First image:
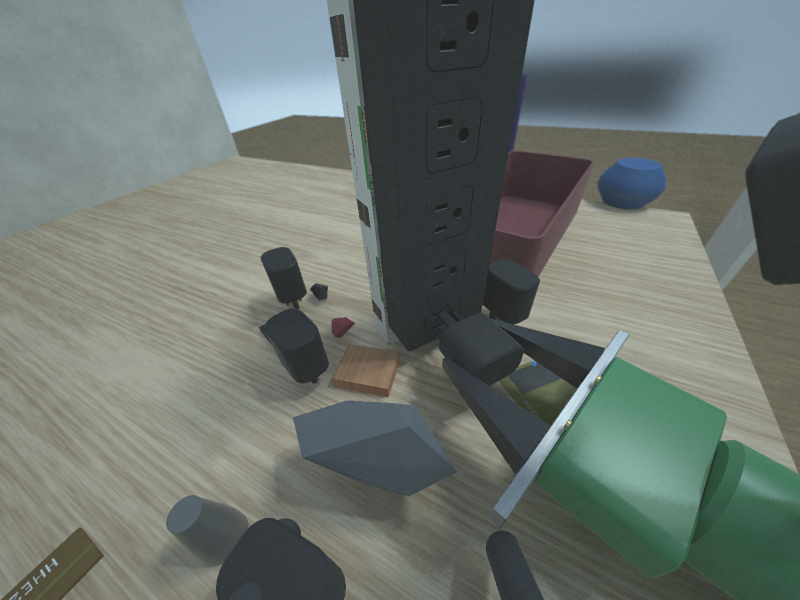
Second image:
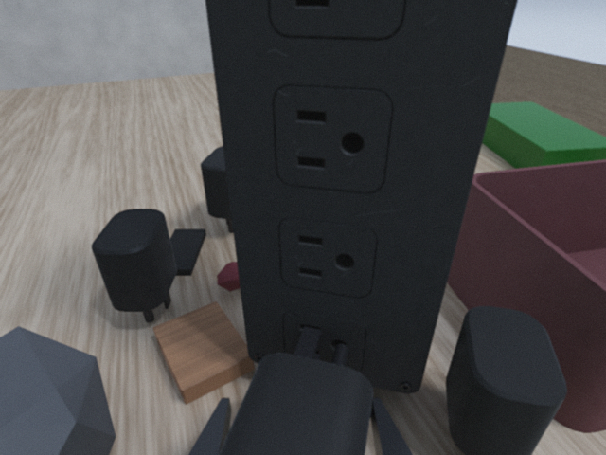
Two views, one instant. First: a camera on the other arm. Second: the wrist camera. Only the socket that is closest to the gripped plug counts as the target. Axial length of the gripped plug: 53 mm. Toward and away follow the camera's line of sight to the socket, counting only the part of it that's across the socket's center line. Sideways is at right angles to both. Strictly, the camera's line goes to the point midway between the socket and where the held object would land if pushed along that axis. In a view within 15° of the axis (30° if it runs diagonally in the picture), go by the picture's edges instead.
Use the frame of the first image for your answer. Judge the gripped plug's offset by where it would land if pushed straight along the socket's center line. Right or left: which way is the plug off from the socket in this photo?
It's off to the right.
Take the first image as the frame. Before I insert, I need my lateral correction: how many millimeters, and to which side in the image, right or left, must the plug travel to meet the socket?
2.3 mm, left
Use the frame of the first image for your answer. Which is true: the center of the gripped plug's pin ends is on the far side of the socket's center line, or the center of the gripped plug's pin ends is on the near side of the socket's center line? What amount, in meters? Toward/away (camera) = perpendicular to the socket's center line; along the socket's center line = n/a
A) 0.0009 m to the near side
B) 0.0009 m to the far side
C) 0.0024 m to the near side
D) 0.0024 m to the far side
A
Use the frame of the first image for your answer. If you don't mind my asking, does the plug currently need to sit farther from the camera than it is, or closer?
farther
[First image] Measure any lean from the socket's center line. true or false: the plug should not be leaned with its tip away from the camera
true
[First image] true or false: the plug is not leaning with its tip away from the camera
false
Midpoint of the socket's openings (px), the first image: (443, 317)
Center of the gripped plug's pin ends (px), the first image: (446, 316)
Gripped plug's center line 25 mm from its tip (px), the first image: (469, 339)
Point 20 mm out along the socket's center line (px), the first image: (460, 335)
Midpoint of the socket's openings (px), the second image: (323, 343)
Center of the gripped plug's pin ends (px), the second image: (326, 344)
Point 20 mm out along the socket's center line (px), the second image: (311, 389)
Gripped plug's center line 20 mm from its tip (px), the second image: (313, 390)
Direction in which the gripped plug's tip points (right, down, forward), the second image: [0.26, -0.52, 0.81]
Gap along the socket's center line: 0.0020 m
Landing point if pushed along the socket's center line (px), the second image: (327, 340)
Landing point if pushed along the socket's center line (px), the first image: (445, 315)
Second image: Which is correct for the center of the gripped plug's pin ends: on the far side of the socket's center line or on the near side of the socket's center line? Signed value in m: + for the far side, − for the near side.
-0.0022
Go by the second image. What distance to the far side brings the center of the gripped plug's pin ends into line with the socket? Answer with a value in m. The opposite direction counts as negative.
+0.0022
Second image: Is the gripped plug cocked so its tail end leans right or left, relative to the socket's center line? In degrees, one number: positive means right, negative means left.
-2
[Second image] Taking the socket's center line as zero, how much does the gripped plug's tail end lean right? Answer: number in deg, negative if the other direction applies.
-2
